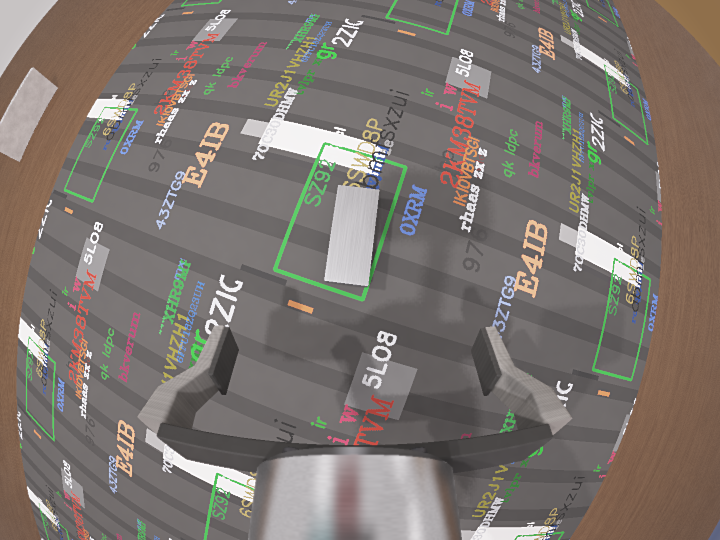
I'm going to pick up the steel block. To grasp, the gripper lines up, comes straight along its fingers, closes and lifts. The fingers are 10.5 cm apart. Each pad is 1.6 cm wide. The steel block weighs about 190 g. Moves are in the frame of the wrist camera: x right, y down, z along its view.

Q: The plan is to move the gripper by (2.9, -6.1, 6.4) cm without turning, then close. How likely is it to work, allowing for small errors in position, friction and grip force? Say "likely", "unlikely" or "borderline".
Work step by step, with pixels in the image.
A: Open fingertips: (319, 219) and (481, 223)
Their height above the table: 1.1 cm
Way in: clear.
The fingers overlap it by 1.5 cm from their tips.
Width at the pads: 2.5 cm
Once gripped, the pads press on it head-on.
Weight: about 190 g
Center of mass: (352, 236)
The pads can hold that.
Answer: likely
